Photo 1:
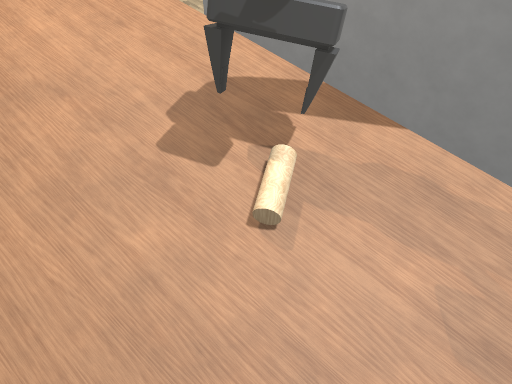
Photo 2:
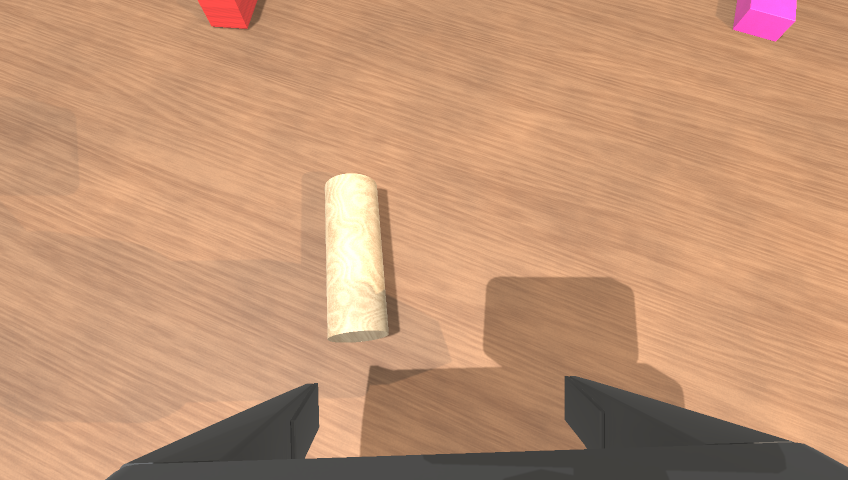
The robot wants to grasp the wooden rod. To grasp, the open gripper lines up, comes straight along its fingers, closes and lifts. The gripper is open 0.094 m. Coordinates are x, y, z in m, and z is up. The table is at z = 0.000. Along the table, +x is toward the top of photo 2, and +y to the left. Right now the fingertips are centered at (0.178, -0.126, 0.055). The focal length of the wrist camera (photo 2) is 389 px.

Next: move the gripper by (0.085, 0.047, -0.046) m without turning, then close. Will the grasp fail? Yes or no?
No

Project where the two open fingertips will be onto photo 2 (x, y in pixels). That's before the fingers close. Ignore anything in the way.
(270, 243) and (434, 240)
